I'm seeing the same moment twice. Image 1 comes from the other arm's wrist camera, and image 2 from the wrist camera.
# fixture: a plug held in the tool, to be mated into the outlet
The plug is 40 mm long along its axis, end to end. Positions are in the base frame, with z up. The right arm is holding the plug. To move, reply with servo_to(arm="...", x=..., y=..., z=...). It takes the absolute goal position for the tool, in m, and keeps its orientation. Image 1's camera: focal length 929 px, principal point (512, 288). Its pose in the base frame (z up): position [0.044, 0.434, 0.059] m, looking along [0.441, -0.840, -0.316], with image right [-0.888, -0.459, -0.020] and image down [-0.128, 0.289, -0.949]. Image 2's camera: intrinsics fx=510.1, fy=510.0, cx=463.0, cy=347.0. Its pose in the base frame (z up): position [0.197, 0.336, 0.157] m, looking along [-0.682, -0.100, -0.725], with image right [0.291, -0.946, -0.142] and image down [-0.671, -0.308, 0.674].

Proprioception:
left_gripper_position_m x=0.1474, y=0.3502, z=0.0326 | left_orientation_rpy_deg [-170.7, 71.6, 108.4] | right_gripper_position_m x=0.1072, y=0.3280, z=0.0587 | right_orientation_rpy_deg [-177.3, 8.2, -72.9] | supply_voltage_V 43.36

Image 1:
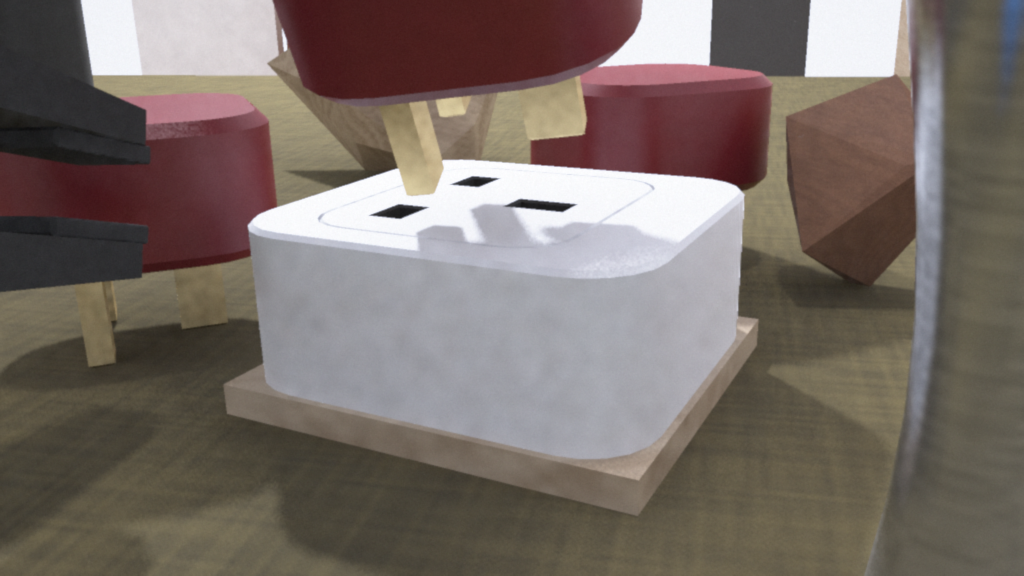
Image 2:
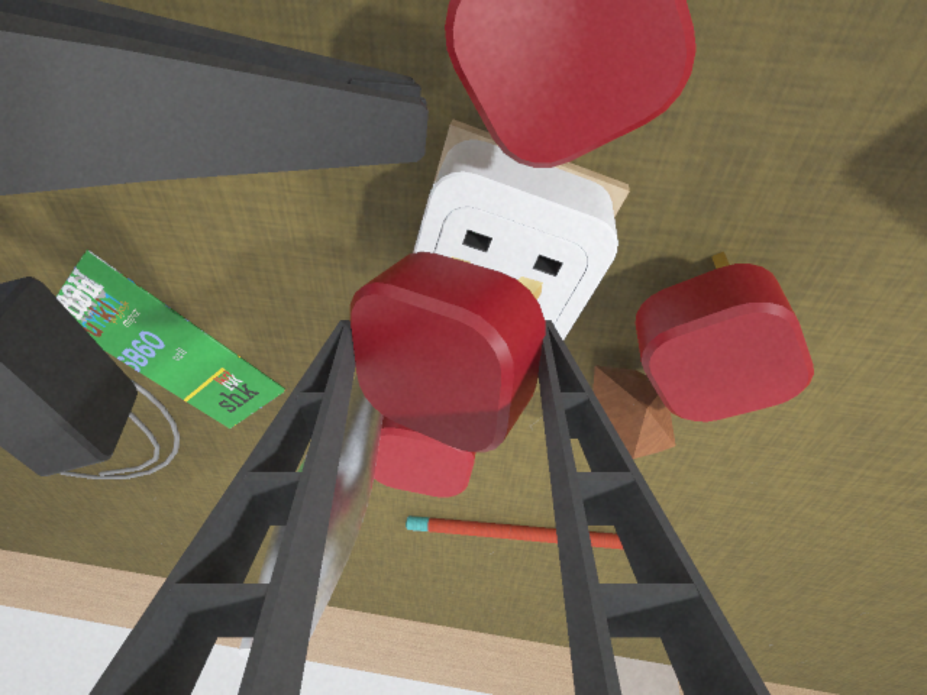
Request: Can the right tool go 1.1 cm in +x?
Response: servo_to(arm="right", x=0.1182, y=0.3280, z=0.0587)
